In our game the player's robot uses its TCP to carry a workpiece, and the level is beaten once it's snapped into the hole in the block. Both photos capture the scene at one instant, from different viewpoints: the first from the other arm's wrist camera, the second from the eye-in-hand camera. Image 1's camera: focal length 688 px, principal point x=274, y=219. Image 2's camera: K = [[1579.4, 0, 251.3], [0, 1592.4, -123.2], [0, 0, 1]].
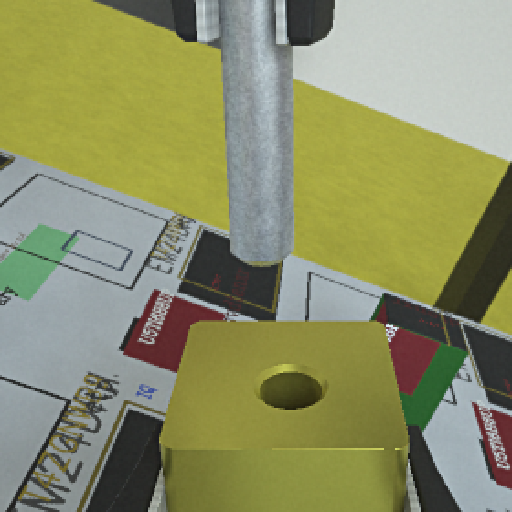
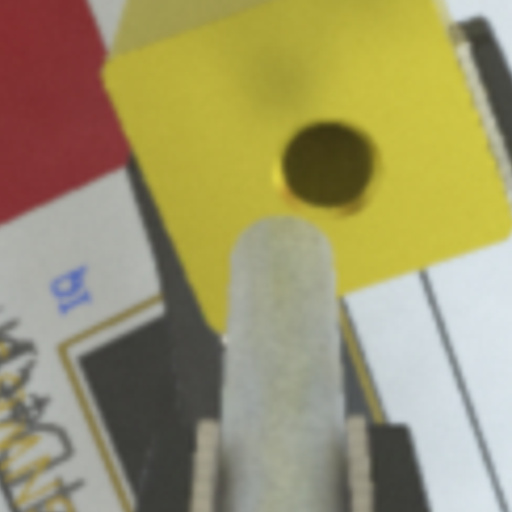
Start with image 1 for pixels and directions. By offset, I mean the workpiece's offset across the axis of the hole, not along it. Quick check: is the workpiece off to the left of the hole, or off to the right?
It's off to the left.
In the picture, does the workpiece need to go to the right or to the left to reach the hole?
It needs to go to the right.
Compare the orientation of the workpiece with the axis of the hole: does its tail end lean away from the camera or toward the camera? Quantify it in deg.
0°
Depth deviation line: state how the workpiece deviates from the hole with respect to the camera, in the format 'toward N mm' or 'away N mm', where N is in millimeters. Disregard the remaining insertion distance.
away 3.2 mm
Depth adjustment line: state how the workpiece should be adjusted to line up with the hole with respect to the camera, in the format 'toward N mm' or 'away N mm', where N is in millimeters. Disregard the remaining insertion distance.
toward 3.2 mm
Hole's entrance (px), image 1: x=290, y=385
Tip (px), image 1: x=262, y=256
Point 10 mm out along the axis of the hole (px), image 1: x=289, y=332
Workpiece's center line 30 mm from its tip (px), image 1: x=257, y=60
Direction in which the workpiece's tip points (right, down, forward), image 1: [0.02, 0.92, 0.39]
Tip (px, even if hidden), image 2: x=282, y=255
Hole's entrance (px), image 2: x=327, y=169
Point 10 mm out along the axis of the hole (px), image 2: x=330, y=211
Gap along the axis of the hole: 2.18 cm
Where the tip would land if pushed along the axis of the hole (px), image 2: x=283, y=158
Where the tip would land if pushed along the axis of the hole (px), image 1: x=266, y=374
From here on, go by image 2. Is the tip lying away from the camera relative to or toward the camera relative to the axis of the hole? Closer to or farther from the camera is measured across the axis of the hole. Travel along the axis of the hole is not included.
Toward
